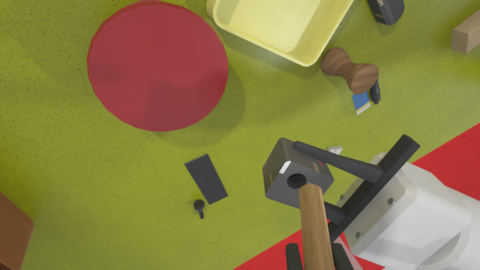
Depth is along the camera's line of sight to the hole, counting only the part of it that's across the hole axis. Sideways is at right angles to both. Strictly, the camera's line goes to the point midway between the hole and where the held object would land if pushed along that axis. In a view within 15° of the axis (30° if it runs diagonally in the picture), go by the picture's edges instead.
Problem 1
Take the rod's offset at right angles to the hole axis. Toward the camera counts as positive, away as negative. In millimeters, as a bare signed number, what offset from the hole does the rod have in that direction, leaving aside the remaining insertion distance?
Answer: 8

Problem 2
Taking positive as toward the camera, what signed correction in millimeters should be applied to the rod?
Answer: -8 mm

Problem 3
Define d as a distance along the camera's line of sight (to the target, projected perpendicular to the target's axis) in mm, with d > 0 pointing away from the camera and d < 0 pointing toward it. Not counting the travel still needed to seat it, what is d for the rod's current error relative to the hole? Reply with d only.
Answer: -8

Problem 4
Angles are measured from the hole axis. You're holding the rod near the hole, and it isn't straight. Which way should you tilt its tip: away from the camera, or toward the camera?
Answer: away

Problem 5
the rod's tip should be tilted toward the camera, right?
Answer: no

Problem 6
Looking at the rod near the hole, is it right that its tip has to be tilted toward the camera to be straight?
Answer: No

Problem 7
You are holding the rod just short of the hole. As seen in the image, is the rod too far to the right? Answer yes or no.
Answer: Yes

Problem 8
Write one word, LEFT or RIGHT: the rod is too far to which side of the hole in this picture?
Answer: RIGHT

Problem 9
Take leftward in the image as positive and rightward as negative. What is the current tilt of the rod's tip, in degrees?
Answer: -10°
